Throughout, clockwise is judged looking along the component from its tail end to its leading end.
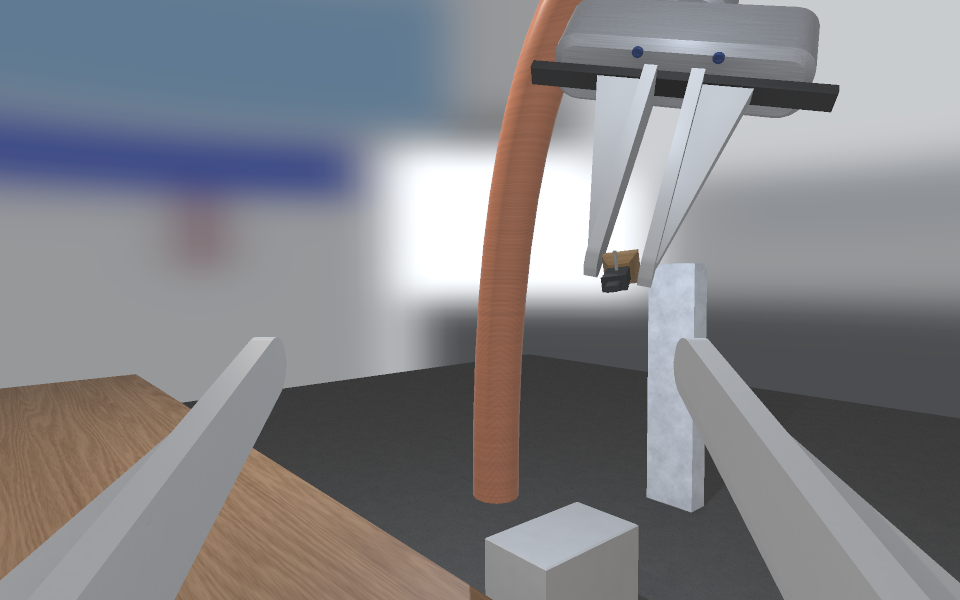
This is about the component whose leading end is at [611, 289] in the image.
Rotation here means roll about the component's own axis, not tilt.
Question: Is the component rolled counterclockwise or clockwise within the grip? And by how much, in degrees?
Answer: Clockwise, 17°
